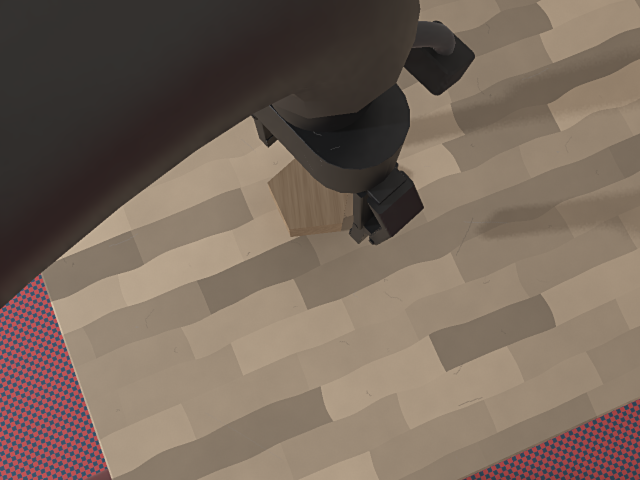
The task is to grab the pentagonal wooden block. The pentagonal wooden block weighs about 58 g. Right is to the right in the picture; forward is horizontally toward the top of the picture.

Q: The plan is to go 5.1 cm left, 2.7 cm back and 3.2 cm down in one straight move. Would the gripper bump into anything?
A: No
